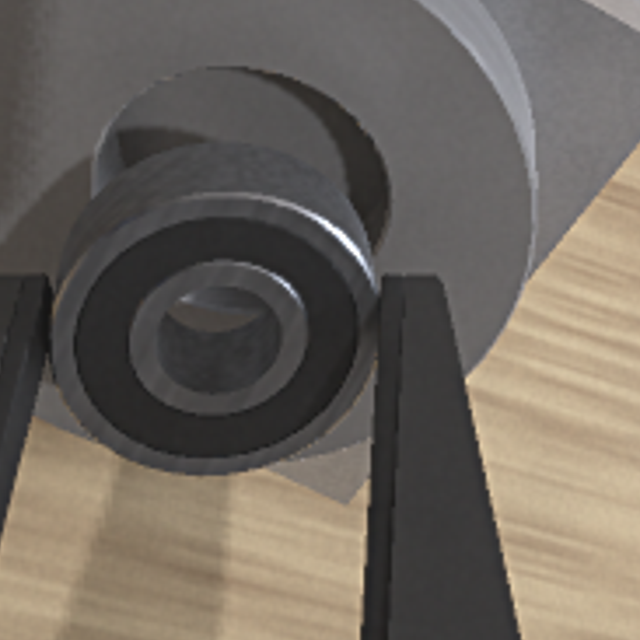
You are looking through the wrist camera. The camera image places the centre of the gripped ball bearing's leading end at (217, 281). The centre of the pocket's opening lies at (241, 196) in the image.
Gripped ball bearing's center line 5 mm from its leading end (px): (218, 312)
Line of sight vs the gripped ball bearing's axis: 32°
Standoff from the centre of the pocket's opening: 12.3 mm
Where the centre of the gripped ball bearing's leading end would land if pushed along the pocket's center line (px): (240, 199)
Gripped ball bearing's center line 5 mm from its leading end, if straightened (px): (206, 318)
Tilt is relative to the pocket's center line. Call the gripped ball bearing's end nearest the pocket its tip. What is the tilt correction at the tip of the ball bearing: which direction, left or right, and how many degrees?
Right, 9°
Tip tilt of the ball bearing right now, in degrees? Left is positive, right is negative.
+9°
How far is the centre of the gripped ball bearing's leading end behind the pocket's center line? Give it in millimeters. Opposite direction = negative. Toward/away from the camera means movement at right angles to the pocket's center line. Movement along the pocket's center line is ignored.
+0.4
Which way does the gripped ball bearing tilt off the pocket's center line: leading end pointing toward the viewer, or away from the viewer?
Away
